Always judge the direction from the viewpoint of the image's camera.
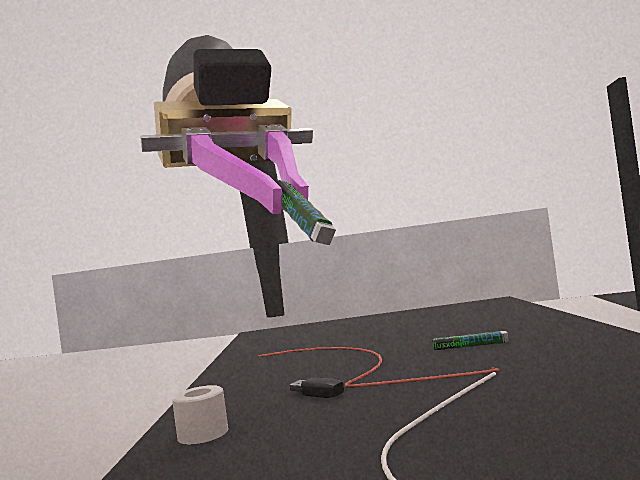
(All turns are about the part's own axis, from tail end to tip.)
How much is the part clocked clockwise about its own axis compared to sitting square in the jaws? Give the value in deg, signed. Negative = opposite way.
20
